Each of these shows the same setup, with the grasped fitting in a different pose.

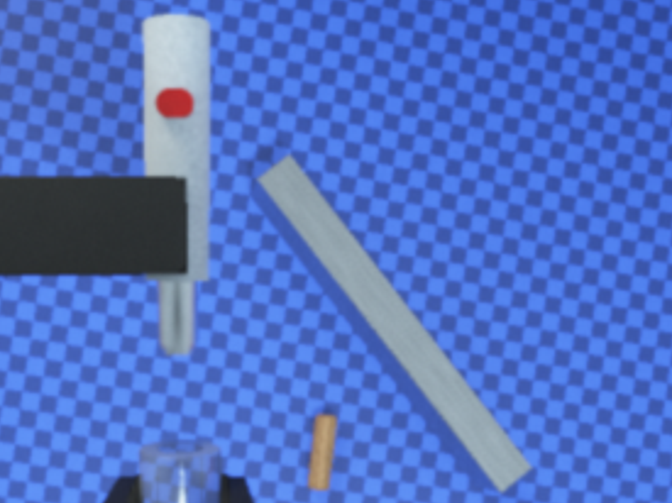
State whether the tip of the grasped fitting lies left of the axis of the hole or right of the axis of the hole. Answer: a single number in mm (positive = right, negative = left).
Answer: 0
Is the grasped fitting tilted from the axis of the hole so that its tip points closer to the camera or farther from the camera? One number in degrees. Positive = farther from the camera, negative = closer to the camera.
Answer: 0
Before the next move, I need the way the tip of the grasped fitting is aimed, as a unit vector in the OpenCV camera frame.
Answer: [0.00, 0.99, 0.16]

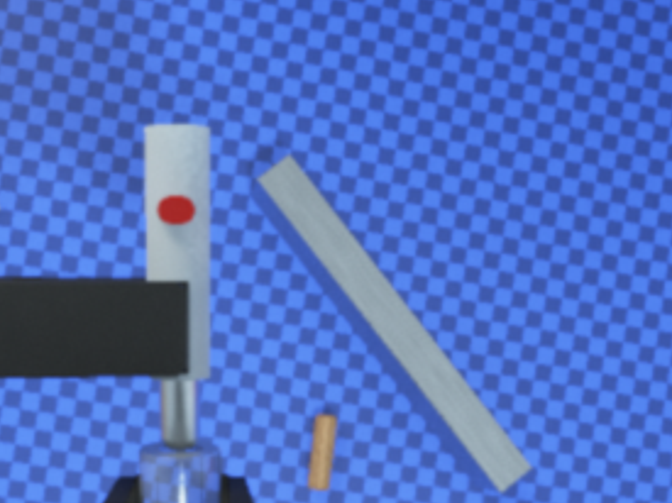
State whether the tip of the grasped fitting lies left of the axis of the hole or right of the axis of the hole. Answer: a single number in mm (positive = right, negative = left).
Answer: 0
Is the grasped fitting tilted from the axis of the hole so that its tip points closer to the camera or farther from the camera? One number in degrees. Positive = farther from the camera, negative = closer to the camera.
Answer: 0
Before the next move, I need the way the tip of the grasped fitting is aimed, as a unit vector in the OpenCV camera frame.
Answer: [0.00, 0.99, 0.17]

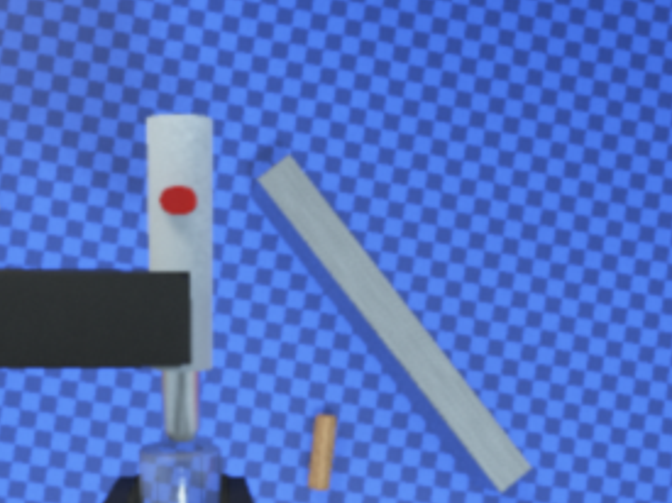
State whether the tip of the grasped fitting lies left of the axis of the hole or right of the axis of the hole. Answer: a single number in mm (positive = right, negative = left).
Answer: 0
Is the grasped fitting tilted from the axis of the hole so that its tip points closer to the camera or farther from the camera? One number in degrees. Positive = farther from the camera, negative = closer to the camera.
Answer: 0
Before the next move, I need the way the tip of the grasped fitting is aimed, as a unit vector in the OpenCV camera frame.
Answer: [0.00, 0.99, 0.17]

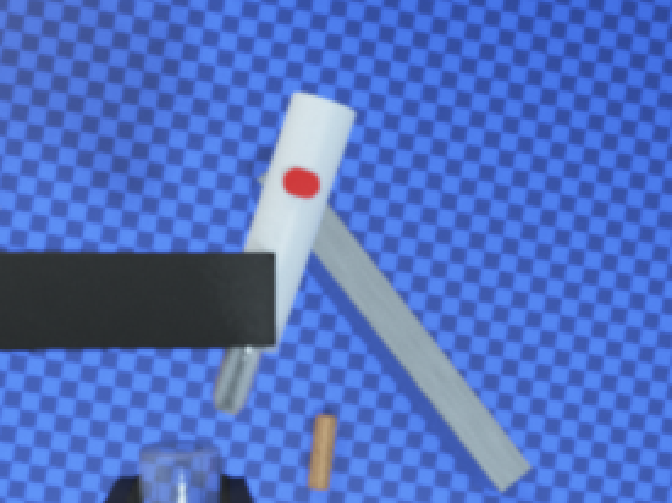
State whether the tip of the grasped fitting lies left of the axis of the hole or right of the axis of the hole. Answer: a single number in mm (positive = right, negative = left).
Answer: 8
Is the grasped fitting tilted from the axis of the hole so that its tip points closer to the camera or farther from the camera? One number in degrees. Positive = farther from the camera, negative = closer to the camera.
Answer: 3
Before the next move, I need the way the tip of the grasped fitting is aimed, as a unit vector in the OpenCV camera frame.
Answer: [-0.30, 0.93, 0.20]
